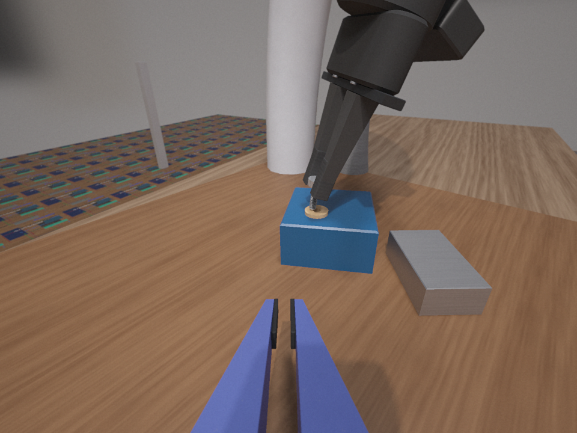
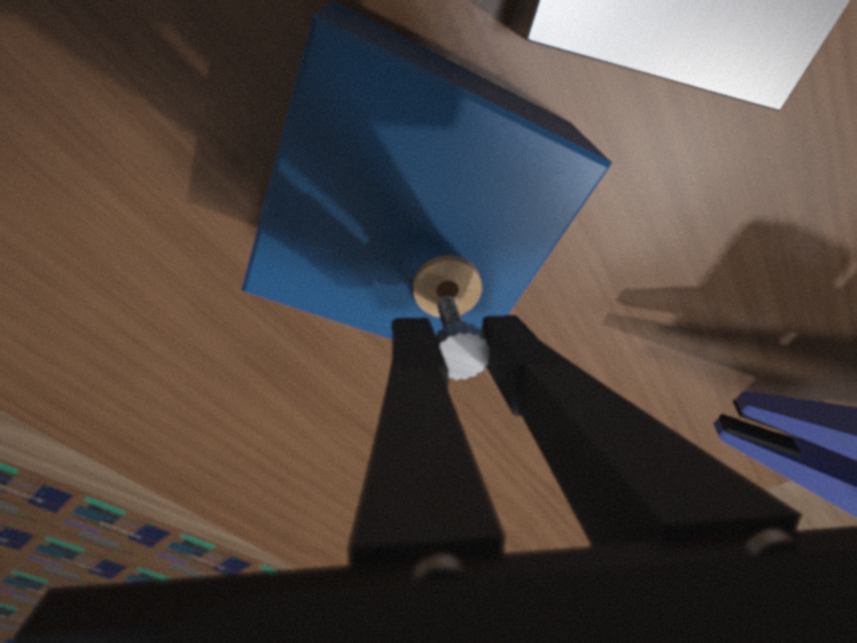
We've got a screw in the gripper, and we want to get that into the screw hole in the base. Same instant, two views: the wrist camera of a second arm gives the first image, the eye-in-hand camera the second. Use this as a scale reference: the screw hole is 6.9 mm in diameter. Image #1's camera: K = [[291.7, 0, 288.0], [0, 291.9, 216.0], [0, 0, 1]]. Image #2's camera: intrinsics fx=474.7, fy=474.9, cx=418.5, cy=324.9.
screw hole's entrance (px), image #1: [316, 210]
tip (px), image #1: [312, 208]
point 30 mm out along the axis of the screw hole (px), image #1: [317, 176]
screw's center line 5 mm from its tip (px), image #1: [313, 202]
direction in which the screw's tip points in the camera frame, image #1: [-0.10, 0.85, 0.51]
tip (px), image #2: [446, 304]
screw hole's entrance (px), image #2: [447, 290]
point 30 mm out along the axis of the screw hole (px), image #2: [456, 357]
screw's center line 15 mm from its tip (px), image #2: [454, 331]
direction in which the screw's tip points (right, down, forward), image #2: [-0.10, -0.53, 0.84]
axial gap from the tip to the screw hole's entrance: 2.2 mm
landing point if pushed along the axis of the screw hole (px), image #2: [445, 300]
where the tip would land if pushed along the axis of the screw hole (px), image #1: [312, 210]
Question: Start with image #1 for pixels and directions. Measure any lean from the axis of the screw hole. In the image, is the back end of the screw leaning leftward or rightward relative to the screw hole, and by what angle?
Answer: Rightward, 6°
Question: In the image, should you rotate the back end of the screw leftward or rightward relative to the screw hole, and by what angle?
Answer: Leftward, 6°
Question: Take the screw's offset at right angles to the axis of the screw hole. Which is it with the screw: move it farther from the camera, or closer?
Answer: Move it farther from the camera, 0.8 mm.
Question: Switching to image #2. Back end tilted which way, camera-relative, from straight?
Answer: Toward the camera.
